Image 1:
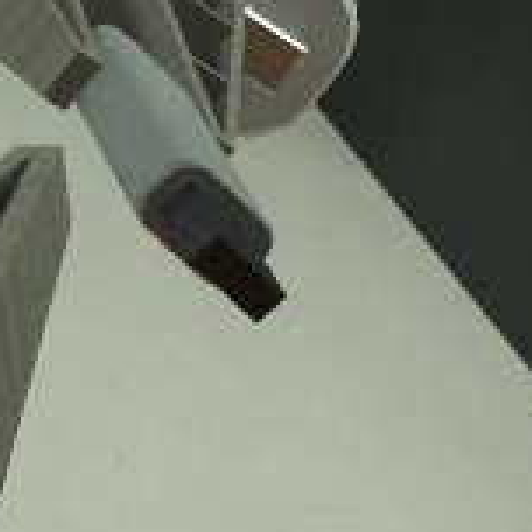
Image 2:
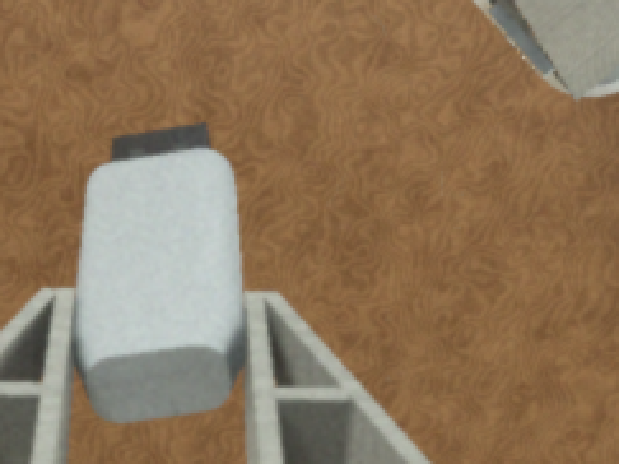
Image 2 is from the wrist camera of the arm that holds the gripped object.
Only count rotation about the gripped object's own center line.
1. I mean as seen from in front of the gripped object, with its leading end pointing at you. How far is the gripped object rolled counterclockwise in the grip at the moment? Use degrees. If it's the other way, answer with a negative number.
-11

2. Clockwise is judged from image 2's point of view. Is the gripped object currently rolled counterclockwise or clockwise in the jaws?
counterclockwise

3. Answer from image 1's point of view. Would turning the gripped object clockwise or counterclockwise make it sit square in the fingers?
counterclockwise

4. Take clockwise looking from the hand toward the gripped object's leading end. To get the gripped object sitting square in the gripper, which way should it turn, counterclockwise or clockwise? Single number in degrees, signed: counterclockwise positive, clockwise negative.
-11
